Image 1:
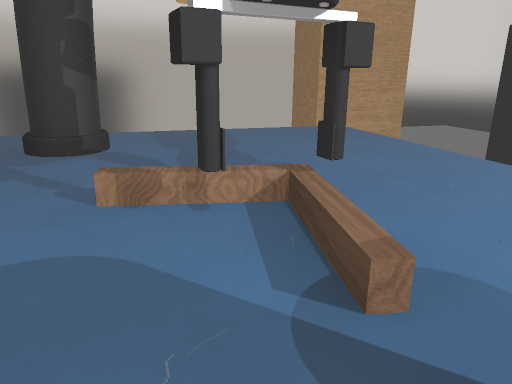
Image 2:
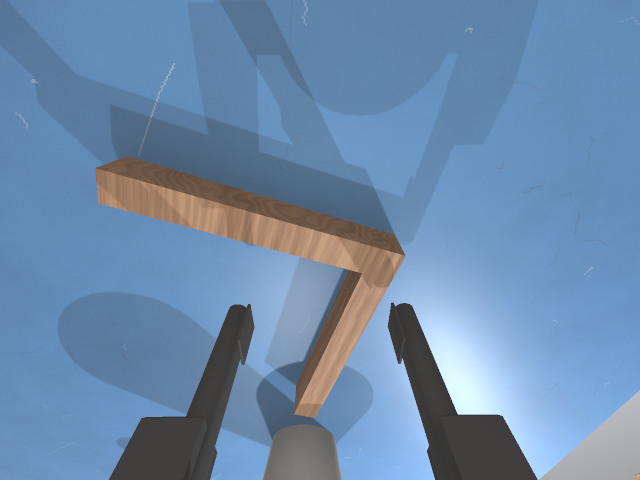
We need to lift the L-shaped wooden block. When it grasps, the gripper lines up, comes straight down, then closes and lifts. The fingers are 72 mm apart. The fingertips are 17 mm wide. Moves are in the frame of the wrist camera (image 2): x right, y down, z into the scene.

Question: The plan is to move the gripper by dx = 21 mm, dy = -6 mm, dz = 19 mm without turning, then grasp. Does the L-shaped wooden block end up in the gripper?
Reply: Yes

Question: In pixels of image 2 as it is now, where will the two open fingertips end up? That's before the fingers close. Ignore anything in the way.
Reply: (294, 296) and (415, 295)

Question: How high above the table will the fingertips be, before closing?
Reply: 14 mm
